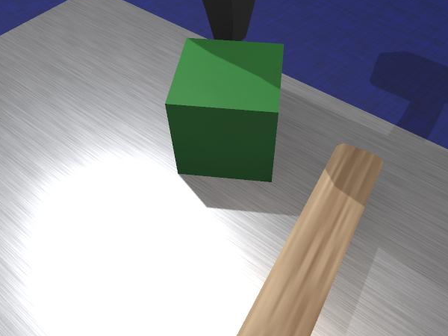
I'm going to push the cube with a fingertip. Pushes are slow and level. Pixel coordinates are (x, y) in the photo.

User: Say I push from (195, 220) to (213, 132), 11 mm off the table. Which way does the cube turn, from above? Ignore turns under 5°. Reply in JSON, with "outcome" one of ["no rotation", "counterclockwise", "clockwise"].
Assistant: {"outcome": "clockwise"}
